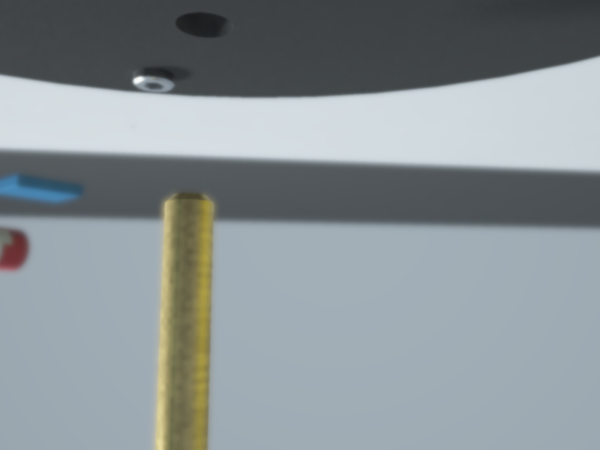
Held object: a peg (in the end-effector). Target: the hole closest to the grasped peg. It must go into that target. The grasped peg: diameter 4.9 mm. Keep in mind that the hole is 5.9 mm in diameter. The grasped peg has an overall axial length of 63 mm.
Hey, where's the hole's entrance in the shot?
x=204, y=25
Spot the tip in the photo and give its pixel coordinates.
x=189, y=195
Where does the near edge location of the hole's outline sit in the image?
x=205, y=12
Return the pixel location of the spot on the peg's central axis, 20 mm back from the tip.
x=183, y=400
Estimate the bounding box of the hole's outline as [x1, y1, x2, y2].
[175, 12, 233, 37]
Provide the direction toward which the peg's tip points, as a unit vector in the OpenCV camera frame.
[-0.01, -0.98, 0.17]
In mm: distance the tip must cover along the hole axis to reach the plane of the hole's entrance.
17.4 mm
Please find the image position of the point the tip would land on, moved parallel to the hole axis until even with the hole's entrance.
x=195, y=33
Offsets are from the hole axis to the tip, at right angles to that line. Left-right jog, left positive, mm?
-1.0 mm
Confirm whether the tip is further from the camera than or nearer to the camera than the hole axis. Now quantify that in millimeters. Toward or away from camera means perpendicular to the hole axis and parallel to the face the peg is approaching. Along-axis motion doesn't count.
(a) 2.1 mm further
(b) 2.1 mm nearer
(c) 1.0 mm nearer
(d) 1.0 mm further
a
